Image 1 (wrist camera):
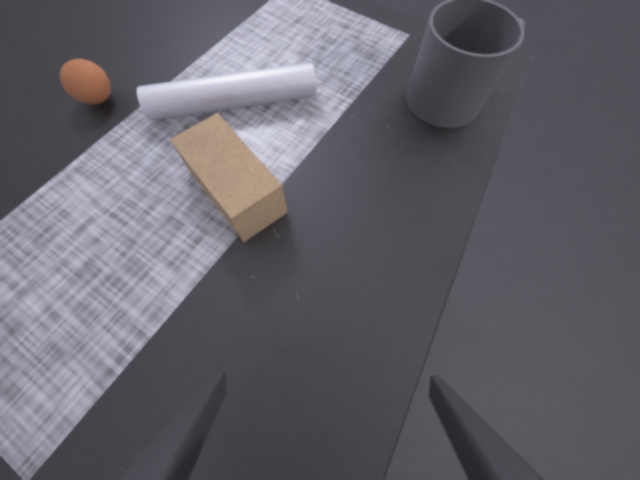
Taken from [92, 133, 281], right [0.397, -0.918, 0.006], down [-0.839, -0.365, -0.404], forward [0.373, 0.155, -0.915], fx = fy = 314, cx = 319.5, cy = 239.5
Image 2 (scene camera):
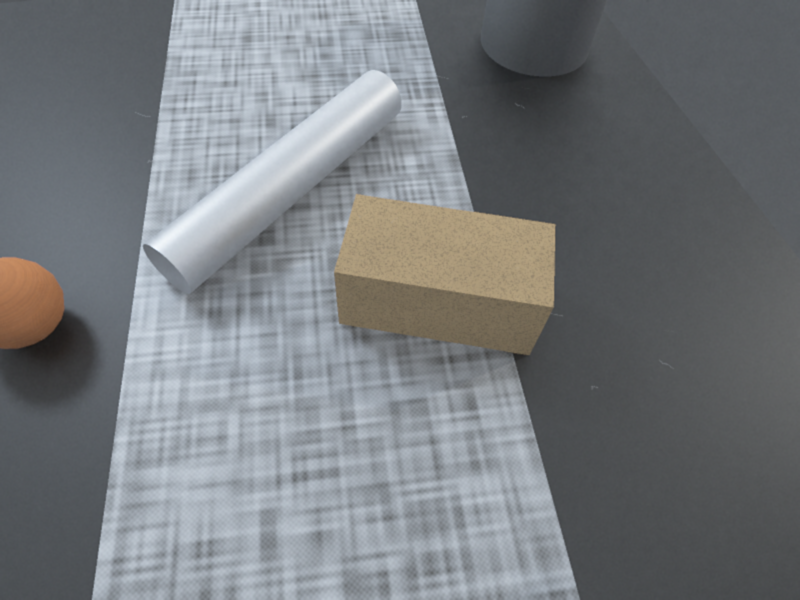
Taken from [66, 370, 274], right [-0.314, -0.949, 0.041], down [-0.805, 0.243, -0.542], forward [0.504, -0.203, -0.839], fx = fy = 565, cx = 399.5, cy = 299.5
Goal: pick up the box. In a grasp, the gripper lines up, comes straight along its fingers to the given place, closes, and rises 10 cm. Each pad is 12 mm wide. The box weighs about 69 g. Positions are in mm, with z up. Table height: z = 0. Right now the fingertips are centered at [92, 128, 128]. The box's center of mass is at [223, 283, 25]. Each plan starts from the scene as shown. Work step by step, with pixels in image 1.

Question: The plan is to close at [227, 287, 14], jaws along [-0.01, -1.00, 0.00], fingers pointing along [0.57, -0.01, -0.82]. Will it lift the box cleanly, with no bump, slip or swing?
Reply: Open fingertips: [194, 164] and [271, 194]
Their height above the table: 14 mm
Way in: a finger hits the box at [249, 200].
Answer: No.

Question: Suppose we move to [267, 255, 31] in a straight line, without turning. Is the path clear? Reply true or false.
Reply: Path of the gripper's tip: [327, 383] to [275, 149]
Height above the table: 128 mm to 31 mm
After 185 mm, a finger hits the box at [229, 180].
Answer: false

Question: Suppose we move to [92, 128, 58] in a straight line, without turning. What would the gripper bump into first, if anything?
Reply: Path of the gripper's tip: [327, 383] to [324, 382]
Height above the table: 128 mm to 58 mm
Nothing is in the way.
Answer: Nothing
